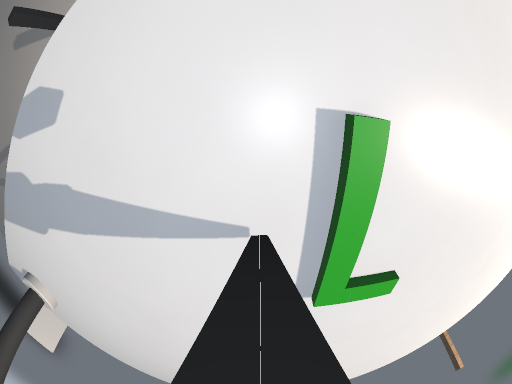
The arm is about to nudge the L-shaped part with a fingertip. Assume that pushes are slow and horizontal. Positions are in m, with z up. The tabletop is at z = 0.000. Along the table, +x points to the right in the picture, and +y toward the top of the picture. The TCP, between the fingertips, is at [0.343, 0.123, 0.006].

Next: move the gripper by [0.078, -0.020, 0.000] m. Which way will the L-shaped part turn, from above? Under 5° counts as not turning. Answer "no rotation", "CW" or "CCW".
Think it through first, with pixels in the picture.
The push goes from [259, 239] to [368, 256].
In the picture, it goes mostly right.
The center of mass is at [354, 253].
The push's line passes through the center of mass.
Pushing right, through the center of mass, slides it with almost no turn.
Answer: no rotation

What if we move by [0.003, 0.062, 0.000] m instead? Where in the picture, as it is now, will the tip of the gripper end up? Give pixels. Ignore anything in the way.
[266, 129]

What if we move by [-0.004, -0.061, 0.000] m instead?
[253, 299]
